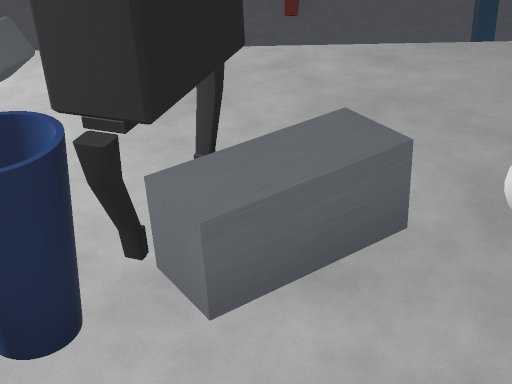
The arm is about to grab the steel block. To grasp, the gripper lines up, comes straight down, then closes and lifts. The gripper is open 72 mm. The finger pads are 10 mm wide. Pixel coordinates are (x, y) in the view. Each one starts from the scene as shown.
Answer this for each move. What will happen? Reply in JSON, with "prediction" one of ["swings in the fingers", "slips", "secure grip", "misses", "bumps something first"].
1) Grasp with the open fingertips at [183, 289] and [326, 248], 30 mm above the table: {"prediction": "misses"}
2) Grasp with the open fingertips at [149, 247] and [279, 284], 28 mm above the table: {"prediction": "slips"}
